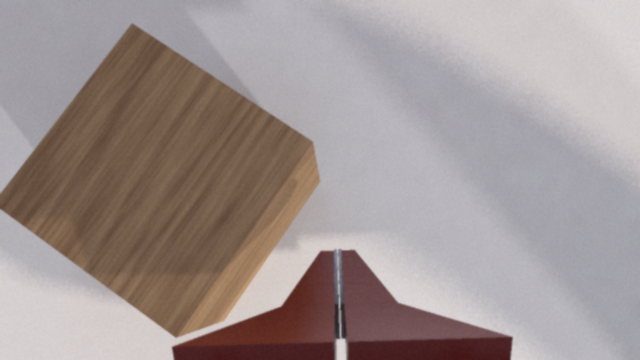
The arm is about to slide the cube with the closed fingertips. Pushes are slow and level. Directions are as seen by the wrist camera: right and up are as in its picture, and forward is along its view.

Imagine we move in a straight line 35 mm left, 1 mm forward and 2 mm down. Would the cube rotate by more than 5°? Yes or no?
Yes

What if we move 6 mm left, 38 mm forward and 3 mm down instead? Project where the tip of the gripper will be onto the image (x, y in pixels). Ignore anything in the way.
(314, 256)

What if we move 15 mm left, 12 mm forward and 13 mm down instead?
(276, 308)

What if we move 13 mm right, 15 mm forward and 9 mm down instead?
(385, 291)

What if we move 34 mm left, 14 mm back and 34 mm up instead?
(173, 108)

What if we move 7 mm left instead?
(307, 264)
